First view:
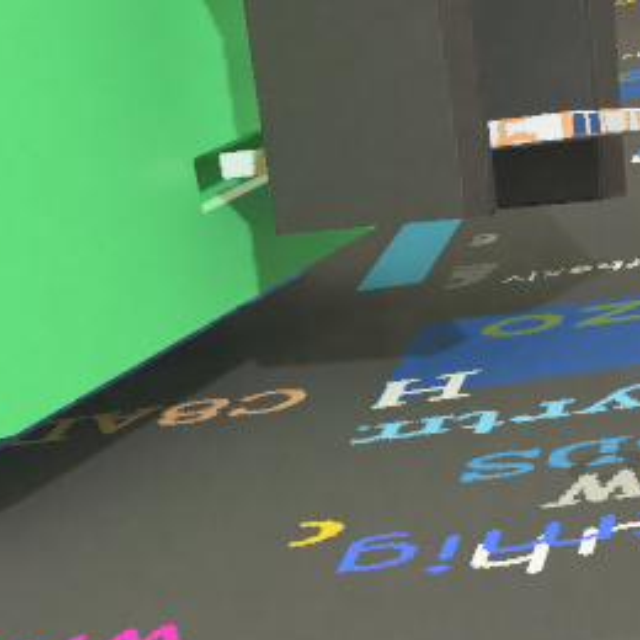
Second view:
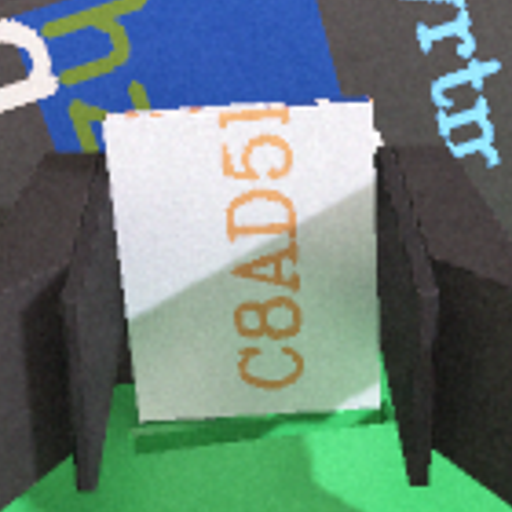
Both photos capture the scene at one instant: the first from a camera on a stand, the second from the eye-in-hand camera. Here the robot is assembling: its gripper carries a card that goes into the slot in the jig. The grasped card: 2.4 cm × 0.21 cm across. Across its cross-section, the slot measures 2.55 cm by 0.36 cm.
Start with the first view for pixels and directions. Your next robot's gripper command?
Turn the card 9.1° counterclockwise, as seen from its rear end. Move the card 0.7 mm up in the image. Then push it straight in.
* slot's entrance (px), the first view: (259, 156)
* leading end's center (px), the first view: (275, 162)
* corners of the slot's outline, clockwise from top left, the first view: (196, 164), (311, 111), (317, 149), (204, 205)
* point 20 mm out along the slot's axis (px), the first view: (466, 133)
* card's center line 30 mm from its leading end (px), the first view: (592, 124)
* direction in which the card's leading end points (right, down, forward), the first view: [-0.95, 0.06, 0.32]
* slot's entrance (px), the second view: (261, 425)
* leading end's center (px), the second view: (259, 410)
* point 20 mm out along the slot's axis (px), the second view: (253, 244)
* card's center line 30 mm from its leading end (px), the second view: (238, 128)
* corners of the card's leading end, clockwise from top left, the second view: (141, 412), (378, 397), (380, 409), (139, 423)
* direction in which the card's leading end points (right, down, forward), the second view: [0.08, 0.90, 0.43]
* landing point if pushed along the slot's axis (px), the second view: (260, 422)
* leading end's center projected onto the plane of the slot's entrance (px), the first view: (261, 163)
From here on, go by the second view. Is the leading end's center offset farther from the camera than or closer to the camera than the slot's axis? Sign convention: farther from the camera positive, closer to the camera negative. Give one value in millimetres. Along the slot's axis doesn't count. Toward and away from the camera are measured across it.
0.7
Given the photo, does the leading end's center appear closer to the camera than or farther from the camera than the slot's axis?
farther
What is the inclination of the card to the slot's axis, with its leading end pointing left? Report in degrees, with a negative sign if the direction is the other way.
-1.5
